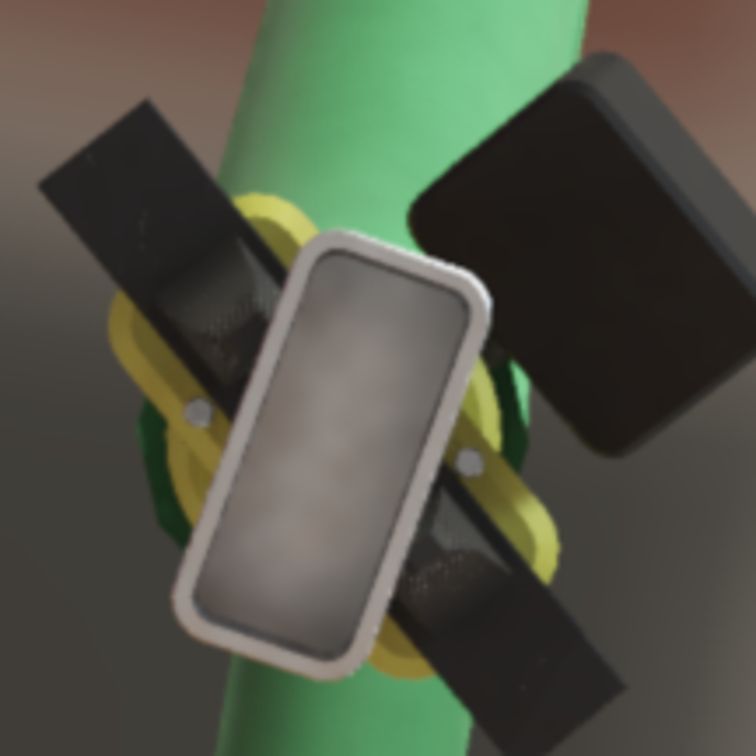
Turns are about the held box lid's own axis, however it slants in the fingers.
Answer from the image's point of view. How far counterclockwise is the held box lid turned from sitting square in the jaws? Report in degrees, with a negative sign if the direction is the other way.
31
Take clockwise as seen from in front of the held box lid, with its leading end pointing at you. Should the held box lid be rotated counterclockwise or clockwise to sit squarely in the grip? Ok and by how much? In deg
31° clockwise
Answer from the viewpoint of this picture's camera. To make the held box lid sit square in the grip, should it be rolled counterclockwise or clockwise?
Clockwise
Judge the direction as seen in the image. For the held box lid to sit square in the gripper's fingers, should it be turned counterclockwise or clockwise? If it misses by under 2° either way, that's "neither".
Clockwise
